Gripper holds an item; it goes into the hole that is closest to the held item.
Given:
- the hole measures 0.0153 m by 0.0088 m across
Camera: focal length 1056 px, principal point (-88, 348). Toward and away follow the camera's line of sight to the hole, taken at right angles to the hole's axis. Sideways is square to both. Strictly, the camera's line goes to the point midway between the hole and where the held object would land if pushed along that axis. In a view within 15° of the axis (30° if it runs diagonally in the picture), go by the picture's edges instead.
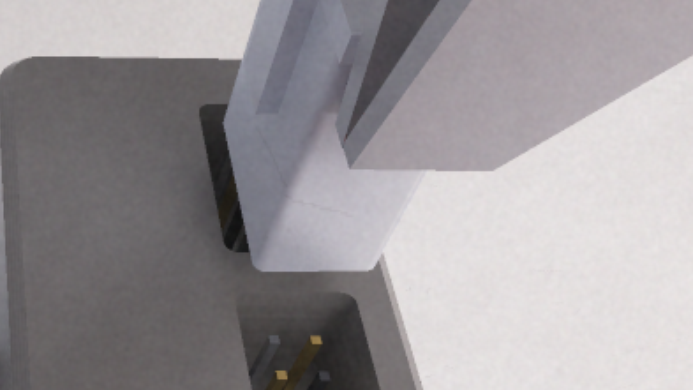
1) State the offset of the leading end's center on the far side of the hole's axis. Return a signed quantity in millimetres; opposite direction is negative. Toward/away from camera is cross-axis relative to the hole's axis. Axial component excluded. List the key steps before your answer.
Leading end at (294, 191), hole at (266, 175)
Gap along the axis ≈ 2.9 mm
Pushed straight in, it lands at (282, 217)
Its miss has a component of 33.7 px closer to the camera
Scale that way ≈ 9.6 px/mm
Offset = 33.7 / 9.6 = 3.5 mm
Answer: -3.5
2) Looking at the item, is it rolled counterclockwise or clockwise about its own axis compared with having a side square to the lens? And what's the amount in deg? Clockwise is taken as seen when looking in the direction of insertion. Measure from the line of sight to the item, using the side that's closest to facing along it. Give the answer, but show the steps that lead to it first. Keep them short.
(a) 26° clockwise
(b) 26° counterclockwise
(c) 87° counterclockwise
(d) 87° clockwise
Across its leading end, its midline runs from (236, 192) to (353, 191)
Square to the camera, that would run from (238, 173) to (352, 211)
So it's rolled about 26° counterclockwise
Answer: b
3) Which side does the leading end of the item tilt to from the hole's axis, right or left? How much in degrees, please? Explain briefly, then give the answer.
Leading end at (294, 191)
10 mm back along its center line: (336, 90)
If it were straight, that would be at (342, 90)
The difference has a component of 5.9 px left
At about 15.88 px/mm, that's 5.9 / 15.88 = 0.4 mm
Its tail end leans asin(0.4 / 10) = 2° that way, so its leading end points right
Answer: Right, 2°
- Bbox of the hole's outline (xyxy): [197, 103, 344, 253]
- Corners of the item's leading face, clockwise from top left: (220, 118), (332, 117), (376, 273), (253, 274)
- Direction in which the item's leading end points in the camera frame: [0.03, 0.54, 0.84]
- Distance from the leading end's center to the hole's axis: 4.2 mm
